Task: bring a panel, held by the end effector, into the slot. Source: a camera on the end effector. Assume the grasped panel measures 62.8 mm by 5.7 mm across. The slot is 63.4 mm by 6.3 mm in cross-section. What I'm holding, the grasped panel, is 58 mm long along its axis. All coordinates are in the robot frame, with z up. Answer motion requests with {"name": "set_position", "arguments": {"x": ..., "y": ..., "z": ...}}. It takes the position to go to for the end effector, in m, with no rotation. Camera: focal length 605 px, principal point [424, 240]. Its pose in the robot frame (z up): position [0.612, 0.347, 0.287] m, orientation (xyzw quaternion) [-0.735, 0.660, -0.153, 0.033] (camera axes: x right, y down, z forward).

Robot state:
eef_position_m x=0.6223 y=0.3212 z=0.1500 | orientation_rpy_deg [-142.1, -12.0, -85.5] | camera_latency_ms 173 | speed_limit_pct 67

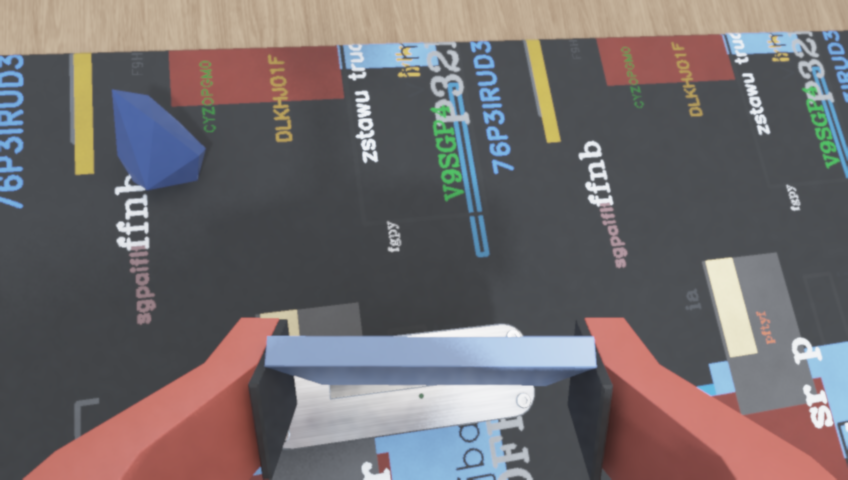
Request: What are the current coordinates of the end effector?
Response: x=0.6223 y=0.3212 z=0.1500

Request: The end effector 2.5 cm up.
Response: {"name": "set_position", "arguments": {"x": 0.6223, "y": 0.3212, "z": 0.1750}}

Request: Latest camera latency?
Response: 173 ms

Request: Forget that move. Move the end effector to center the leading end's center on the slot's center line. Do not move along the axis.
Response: {"name": "set_position", "arguments": {"x": 0.6236, "y": 0.3169, "z": 0.1500}}
